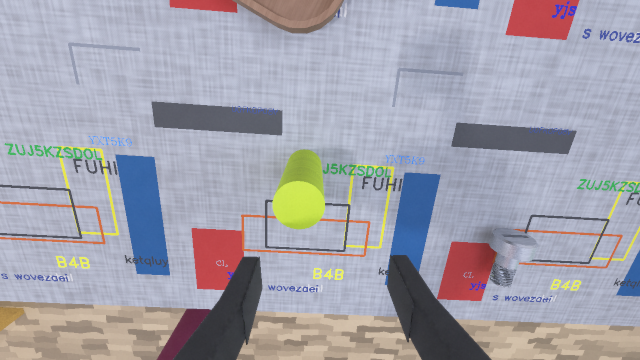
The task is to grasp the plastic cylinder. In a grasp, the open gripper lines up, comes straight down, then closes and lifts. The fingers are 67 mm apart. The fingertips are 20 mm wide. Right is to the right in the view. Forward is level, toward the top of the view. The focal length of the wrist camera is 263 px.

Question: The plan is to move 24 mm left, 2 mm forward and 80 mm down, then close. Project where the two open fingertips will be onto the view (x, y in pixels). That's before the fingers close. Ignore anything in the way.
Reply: (250, 206) and (332, 206)

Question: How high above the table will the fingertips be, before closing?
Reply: 51 mm

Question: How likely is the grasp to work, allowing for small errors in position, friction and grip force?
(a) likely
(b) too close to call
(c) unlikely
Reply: c

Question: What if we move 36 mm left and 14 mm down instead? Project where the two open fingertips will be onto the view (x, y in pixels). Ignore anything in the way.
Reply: (203, 257) and (320, 255)

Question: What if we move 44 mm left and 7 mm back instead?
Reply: (179, 285) and (305, 284)

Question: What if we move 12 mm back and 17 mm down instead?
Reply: (268, 271) and (379, 270)

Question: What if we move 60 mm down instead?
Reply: (276, 220) and (367, 219)
